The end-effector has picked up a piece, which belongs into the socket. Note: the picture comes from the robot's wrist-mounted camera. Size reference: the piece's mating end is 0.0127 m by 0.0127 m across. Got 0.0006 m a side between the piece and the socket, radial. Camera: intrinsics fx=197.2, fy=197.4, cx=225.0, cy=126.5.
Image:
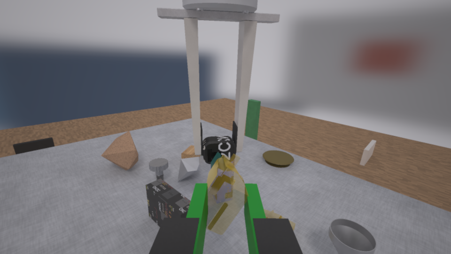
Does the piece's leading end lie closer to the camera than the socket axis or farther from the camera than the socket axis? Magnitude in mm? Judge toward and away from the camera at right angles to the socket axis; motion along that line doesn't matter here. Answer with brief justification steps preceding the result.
Tip at (219, 160), socket at (214, 155)
Gap along the axis ≈ 9.6 mm
Pushed straight in, it lands at (218, 155)
Its miss has a component of 1.7 px farther from the camera
Scale that way ≈ 0.9 px/mm
Offset = 1.7 / 0.9 = 1.9 mm
Final answer: farther, 1.9 mm
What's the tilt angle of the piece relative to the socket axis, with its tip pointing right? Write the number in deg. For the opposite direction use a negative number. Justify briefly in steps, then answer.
Tip at (219, 160)
50 mm back along its center line: (224, 190)
If it were straight, that would be at (229, 190)
The difference has a component of 5.4 px left
At about 1.39 px/mm, that's 5.4 / 1.39 = 3.9 mm
Its rear end leans asin(3.9 / 50) = 4° that way, so its tip points right
Final answer: 4
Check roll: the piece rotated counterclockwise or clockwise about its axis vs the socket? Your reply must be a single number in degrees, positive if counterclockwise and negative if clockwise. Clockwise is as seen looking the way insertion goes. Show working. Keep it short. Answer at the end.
Across its tip, its midline runs from (214, 157) to (224, 162)
Matched to the socket, that would run from (213, 160) to (225, 159)
So it's rolled about 32° clockwise
Final answer: -32
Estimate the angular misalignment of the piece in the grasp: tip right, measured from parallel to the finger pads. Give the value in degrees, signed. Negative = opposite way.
-6
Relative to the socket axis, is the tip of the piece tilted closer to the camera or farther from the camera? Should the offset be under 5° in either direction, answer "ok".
ok
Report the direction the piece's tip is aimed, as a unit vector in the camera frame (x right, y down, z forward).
[-0.09, -0.29, 0.95]
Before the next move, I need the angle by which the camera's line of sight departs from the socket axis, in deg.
26°
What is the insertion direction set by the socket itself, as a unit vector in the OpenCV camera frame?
[-0.17, -0.28, 0.94]
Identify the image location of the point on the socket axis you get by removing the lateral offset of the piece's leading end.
(215, 159)
